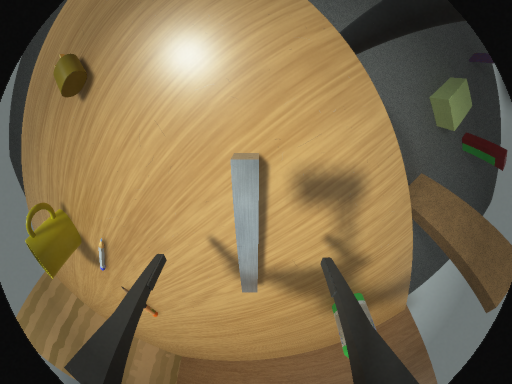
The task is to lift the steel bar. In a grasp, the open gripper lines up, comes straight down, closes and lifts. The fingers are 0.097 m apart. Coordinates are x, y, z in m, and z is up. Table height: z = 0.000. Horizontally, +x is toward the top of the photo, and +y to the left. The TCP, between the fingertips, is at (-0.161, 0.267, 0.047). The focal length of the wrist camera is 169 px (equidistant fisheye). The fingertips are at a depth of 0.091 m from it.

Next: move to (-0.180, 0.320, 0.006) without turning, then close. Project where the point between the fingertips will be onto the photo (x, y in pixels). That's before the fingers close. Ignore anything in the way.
(185, 237)

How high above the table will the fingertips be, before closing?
0.006 m

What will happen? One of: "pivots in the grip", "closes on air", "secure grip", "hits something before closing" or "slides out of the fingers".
hits something before closing

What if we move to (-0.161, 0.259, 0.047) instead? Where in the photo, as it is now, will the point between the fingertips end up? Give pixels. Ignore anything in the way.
(253, 263)

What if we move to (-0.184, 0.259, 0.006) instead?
(254, 243)
